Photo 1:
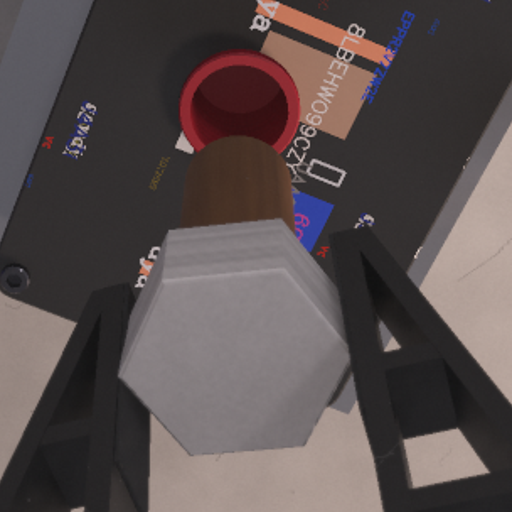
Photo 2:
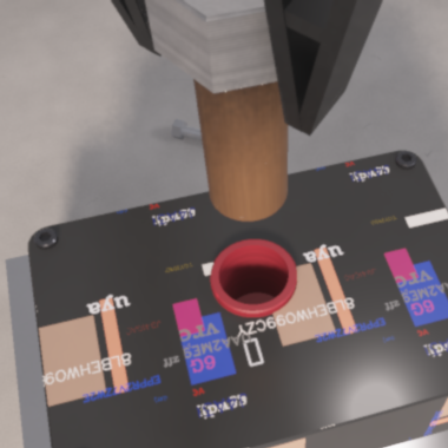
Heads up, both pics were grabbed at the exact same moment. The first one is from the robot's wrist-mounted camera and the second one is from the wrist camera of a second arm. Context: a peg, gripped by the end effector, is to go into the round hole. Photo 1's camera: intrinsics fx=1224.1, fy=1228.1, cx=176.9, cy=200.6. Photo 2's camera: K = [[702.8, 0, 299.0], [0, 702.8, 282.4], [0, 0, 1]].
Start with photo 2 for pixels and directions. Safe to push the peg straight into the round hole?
Yes. It's lined up and straight, so slide it straight in.
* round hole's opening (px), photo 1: (239, 112)
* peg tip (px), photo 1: (237, 185)
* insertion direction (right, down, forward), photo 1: [0.05, -0.40, 0.91]
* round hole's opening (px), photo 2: (253, 274)
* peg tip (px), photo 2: (248, 189)
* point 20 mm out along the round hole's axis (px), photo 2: (250, 230)
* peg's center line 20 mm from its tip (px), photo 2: (244, 125)
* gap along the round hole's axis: 35.5 mm
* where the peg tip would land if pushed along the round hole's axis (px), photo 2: (253, 274)
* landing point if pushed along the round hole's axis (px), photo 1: (239, 112)
